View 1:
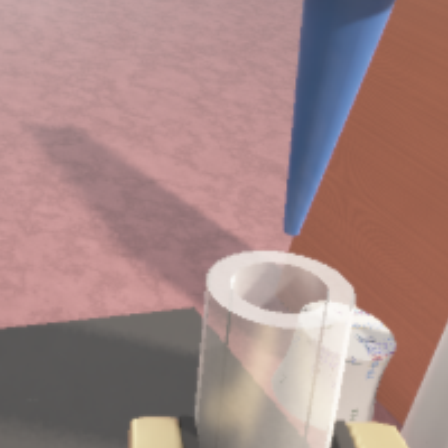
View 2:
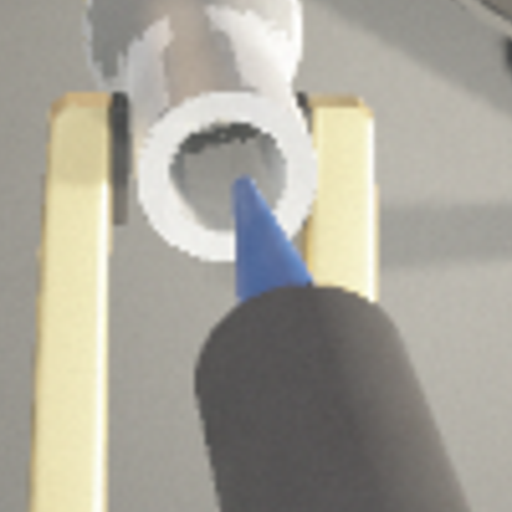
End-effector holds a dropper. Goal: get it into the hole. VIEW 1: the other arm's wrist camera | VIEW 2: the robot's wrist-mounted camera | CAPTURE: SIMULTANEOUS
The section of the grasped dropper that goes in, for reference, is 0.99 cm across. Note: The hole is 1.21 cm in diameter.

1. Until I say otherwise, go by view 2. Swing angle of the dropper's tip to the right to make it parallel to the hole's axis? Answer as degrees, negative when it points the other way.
1

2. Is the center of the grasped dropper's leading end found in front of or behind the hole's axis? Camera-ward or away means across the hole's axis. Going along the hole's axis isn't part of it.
In front

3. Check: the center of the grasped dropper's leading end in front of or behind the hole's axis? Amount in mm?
In front, 1.4 mm

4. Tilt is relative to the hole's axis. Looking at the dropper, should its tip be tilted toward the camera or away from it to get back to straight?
away

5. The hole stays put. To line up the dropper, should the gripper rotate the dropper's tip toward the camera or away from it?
Rotate the tip 8° away from the camera.

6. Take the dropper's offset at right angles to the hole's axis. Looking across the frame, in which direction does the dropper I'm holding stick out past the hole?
To the right.

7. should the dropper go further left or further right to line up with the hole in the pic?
further left
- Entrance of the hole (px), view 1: (279, 286)
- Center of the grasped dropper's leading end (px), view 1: (290, 231)
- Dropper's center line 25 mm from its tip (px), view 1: (336, 45)
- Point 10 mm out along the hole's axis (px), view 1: (289, 216)
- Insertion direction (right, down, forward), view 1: [-0.01, 0.91, 0.42]
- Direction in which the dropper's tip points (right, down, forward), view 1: [-0.06, 0.84, 0.53]
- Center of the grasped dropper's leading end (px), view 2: (243, 184)
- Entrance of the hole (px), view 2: (227, 177)
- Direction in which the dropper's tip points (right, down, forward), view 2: [-0.03, -0.44, 0.90]
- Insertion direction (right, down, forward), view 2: [0.03, -0.32, 0.95]
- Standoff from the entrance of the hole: 7.1 mm
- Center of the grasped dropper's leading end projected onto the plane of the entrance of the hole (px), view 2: (237, 161)
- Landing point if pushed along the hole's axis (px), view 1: (284, 279)

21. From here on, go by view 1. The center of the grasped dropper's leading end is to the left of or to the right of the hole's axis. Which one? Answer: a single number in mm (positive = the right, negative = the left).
0.4

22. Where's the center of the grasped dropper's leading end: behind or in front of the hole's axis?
Behind

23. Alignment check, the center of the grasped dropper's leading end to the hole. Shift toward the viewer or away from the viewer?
Toward
